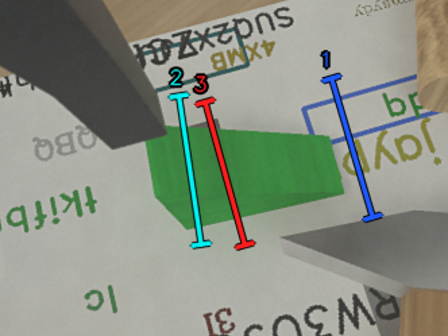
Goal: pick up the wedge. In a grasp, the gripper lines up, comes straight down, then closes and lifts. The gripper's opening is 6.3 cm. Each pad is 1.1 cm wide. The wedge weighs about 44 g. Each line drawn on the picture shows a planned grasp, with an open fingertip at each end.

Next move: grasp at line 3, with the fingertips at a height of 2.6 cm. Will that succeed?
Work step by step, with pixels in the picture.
Open fingertips: [205, 102] and [244, 245]
Way in: clear.
The fingers overlap it by 0.9 cm from their tips.
Width at the pads: 2.7 cm
Once gripped, the pads press on it head-on.
Weight: about 44 g
Center of mass: [231, 175], 0.2 cm horizontally from the middle of where it's gripped
The pads can hold that.
Answer: Yes
